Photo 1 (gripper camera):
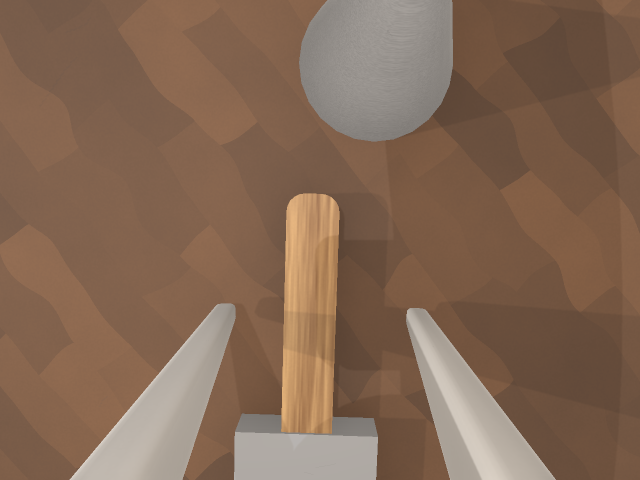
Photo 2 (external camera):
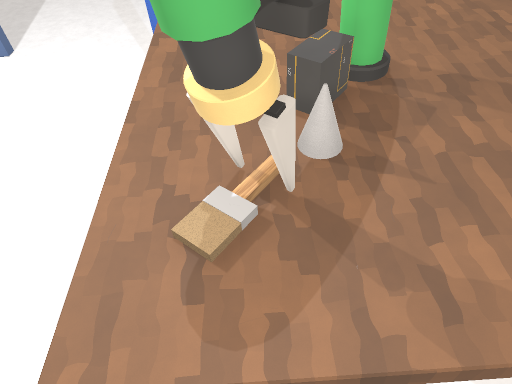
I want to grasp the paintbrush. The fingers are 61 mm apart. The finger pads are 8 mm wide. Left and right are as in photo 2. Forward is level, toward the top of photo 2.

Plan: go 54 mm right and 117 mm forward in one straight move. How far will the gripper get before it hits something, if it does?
About 64 mm
